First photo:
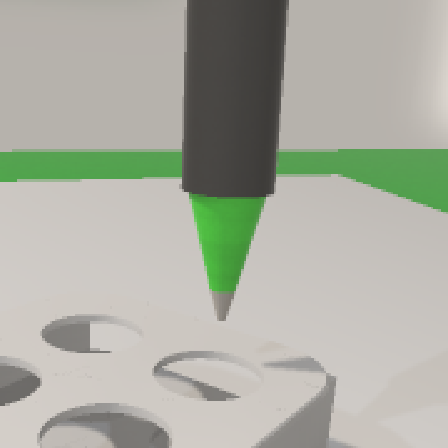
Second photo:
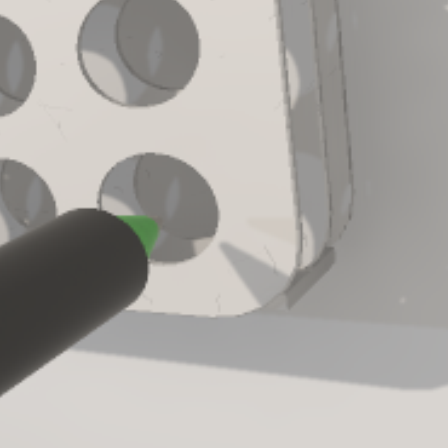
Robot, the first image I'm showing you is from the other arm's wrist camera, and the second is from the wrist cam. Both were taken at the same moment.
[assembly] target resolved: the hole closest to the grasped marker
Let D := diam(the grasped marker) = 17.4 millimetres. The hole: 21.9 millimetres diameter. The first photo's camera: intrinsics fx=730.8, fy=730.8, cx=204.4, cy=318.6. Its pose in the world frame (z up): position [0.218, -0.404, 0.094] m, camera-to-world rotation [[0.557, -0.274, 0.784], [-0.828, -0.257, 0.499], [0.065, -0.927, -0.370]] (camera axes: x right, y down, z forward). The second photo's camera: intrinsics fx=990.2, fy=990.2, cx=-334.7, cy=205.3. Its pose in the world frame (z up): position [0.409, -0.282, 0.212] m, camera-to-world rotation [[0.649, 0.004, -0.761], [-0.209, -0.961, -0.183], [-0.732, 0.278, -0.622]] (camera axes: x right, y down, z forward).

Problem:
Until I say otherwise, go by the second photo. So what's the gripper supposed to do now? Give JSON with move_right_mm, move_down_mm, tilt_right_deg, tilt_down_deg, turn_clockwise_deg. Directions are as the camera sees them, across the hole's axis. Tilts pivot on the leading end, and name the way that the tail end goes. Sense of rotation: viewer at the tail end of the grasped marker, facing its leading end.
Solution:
{"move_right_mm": -4.2, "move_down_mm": 2.3, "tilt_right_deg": 0, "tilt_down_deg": 3, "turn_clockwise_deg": 0}
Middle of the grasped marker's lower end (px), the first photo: (221, 320)
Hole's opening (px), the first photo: (208, 373)
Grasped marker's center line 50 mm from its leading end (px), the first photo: (234, 49)
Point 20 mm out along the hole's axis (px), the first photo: (215, 277)
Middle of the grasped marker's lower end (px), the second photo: (158, 220)
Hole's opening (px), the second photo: (155, 209)
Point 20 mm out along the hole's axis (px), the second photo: (106, 242)
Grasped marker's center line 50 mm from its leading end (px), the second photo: (15, 307)
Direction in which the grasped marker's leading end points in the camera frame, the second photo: [0.73, -0.24, 0.64]
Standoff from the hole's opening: 10 mm
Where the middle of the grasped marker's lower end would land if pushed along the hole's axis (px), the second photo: (181, 205)
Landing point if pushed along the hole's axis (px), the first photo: (217, 364)
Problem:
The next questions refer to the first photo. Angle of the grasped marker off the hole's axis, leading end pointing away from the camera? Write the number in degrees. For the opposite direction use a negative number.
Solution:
-2
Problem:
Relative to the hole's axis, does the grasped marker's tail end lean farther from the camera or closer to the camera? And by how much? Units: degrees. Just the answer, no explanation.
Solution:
Farther, 2°
